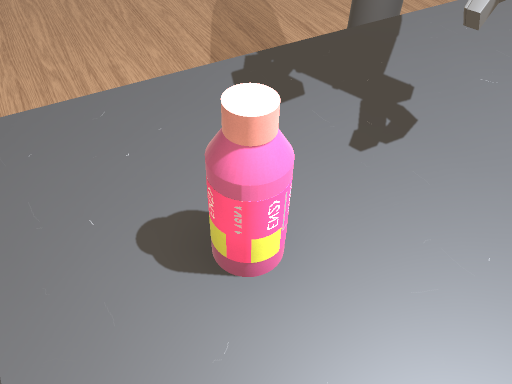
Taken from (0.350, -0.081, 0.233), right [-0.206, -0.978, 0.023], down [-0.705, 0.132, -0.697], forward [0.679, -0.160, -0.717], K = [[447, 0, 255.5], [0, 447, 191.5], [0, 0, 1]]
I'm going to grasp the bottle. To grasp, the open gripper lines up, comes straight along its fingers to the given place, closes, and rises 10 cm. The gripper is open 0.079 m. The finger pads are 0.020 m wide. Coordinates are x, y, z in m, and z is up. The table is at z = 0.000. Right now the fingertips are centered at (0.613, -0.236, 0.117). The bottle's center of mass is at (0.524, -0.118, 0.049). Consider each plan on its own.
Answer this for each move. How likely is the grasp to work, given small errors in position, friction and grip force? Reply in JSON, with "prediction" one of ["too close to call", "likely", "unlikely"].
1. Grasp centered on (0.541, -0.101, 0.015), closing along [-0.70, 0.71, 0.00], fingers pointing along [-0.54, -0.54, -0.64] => {"prediction": "unlikely"}
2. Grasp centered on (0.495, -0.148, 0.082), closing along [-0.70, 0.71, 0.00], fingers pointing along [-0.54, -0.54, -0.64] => {"prediction": "likely"}
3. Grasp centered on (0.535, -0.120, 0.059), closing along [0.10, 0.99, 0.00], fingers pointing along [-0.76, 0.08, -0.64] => {"prediction": "likely"}
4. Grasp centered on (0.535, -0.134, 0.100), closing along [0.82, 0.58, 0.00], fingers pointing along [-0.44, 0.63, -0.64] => {"prediction": "unlikely"}
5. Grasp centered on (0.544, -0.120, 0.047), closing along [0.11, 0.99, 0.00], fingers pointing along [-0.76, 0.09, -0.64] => {"prediction": "too close to call"}
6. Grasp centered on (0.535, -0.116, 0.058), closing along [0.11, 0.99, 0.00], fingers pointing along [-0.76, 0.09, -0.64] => {"prediction": "likely"}
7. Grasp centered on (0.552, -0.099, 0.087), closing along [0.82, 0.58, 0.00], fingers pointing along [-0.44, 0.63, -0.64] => {"prediction": "unlikely"}
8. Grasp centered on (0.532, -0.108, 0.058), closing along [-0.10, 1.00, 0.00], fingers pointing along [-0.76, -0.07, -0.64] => {"prediction": "likely"}
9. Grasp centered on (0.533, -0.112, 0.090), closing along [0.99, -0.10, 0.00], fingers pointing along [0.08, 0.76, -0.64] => {"prediction": "likely"}
